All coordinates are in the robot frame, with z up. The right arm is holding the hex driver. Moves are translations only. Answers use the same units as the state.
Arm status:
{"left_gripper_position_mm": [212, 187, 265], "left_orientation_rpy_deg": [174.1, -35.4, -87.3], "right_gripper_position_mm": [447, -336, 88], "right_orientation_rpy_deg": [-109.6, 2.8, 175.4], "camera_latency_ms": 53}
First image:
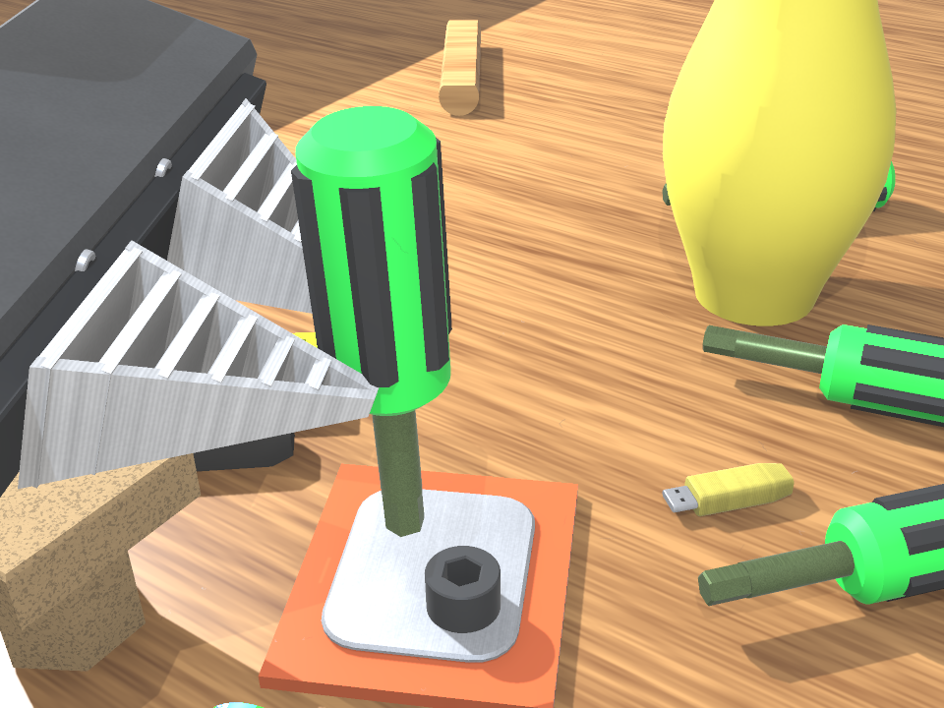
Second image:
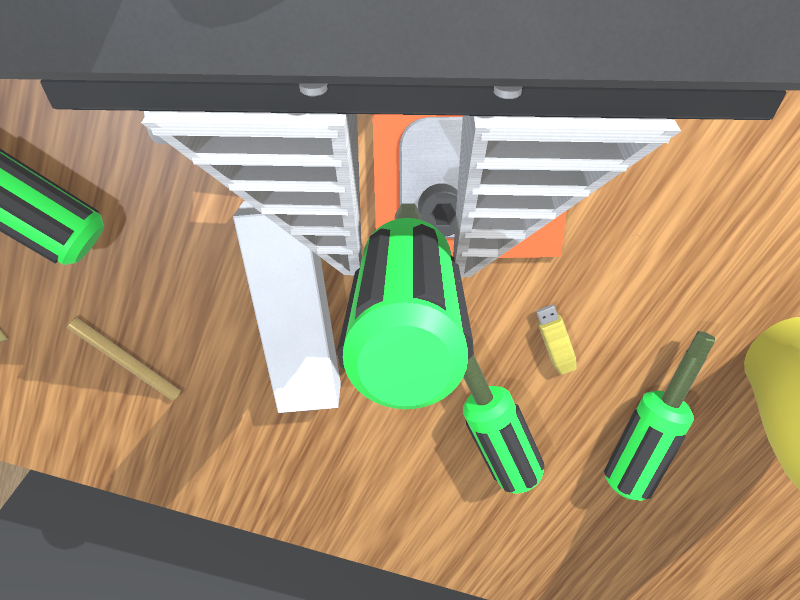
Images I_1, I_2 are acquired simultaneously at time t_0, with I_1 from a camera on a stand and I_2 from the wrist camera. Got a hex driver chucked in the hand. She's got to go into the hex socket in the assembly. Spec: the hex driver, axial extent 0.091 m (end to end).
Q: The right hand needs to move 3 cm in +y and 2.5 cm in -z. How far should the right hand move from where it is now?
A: [0, 30, -25]

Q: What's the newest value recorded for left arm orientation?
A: [174.1, -35.4, -87.3]
